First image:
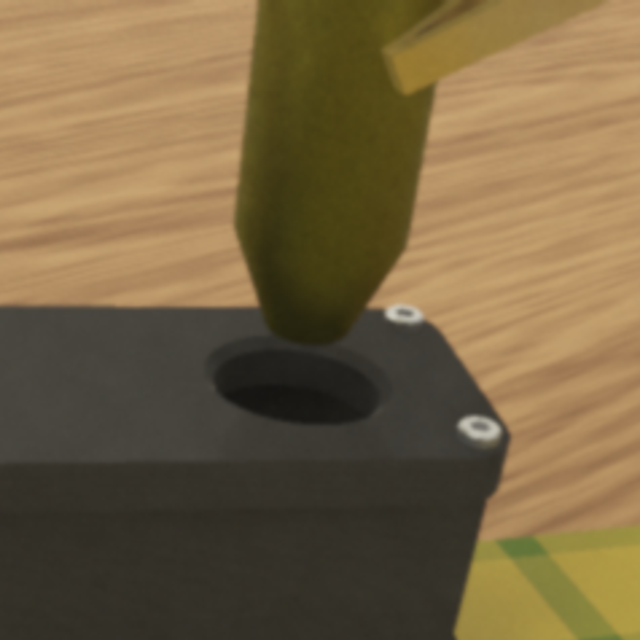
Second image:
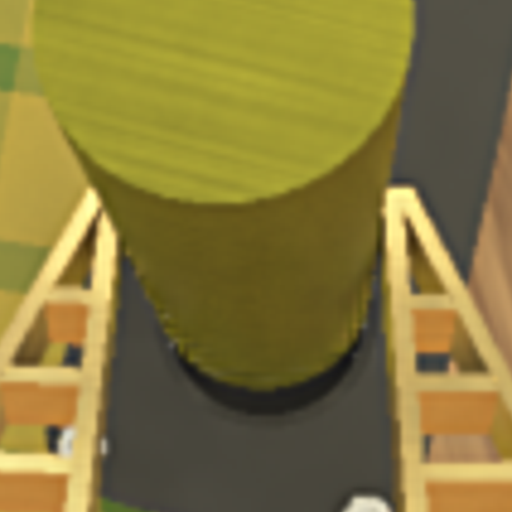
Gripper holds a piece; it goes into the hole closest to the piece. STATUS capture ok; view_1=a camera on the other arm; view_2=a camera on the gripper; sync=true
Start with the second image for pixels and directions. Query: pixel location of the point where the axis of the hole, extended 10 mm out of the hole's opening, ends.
(267, 304)
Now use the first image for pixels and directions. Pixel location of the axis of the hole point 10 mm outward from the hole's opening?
(308, 315)
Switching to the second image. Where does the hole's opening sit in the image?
(266, 317)
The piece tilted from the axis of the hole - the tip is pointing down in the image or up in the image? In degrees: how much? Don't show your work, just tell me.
2° down
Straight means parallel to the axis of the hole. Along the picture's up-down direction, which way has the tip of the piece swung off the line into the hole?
Downward
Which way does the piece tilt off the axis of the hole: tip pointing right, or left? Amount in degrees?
3° right
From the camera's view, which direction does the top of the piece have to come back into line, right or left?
Right
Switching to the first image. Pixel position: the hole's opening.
(298, 378)
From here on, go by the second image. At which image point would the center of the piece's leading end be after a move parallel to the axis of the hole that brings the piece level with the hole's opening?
(266, 317)
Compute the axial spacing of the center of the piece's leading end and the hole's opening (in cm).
0.86
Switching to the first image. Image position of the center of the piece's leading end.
(307, 324)
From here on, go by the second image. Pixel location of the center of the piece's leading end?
(267, 306)
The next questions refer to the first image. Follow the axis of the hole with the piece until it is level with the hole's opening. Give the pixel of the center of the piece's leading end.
(298, 378)
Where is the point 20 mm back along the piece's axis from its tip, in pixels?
(326, 192)
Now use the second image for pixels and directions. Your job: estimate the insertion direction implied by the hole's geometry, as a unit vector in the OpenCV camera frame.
[-0.02, 0.34, 0.94]
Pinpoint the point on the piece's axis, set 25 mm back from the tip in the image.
(259, 258)
